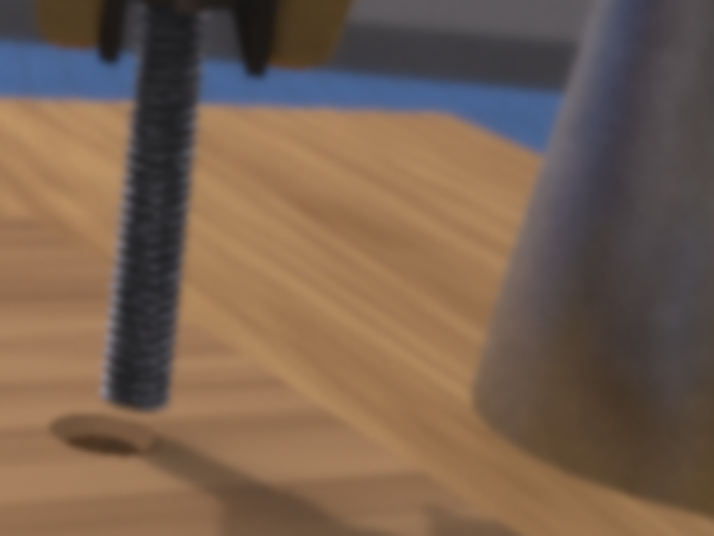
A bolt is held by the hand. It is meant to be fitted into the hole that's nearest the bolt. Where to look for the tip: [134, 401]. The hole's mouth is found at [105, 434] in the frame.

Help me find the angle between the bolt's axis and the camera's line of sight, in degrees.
71
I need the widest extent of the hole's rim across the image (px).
79
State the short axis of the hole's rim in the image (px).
28
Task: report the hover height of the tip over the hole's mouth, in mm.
2.5
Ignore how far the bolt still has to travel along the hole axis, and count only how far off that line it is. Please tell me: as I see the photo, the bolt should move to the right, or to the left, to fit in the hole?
To the left
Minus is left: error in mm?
1.7 mm
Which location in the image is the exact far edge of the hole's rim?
[107, 420]
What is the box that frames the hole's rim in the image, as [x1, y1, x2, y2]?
[66, 419, 145, 449]
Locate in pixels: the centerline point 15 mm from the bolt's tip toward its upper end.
[156, 188]
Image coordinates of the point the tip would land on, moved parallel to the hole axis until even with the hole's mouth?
[130, 436]
